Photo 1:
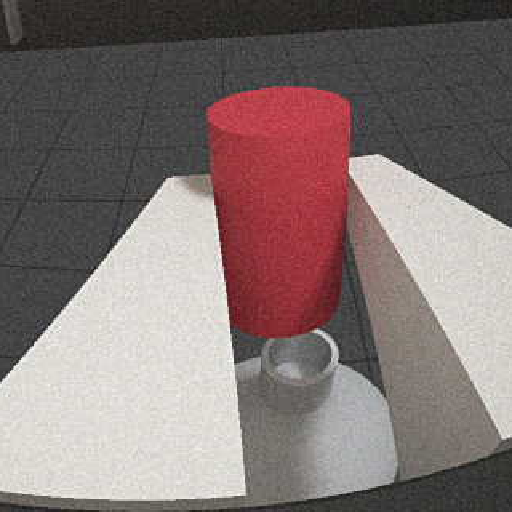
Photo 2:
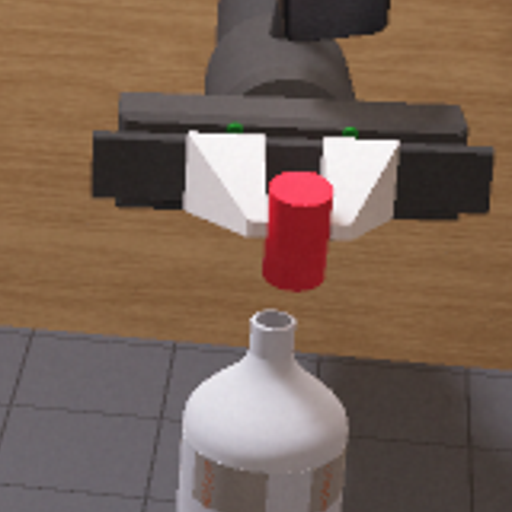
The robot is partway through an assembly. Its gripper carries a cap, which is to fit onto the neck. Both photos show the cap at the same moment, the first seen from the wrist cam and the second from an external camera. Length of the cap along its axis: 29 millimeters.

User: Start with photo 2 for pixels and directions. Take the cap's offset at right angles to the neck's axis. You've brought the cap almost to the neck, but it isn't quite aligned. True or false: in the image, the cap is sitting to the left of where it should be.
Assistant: False
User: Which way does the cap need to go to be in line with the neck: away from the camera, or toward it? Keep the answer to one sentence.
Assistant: It needs to go toward the camera.
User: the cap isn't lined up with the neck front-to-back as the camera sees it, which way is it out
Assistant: back, away from the camera
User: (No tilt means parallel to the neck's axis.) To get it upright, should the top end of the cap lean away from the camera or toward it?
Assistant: away
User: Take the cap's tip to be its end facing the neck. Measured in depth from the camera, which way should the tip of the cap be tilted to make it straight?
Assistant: Toward the camera
